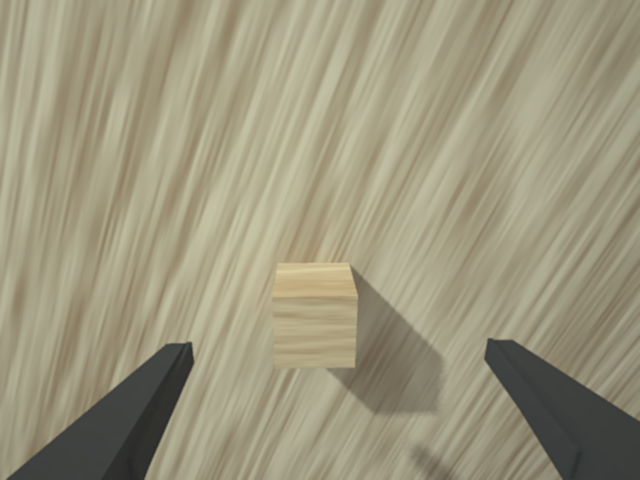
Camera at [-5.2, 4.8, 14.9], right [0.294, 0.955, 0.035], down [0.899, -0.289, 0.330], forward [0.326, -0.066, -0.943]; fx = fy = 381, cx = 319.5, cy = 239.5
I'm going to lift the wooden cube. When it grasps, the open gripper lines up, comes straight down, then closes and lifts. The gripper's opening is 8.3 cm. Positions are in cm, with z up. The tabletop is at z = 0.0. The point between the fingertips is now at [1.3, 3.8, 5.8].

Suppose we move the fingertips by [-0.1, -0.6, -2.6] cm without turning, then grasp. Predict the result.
The fingers miss it, and close on air.
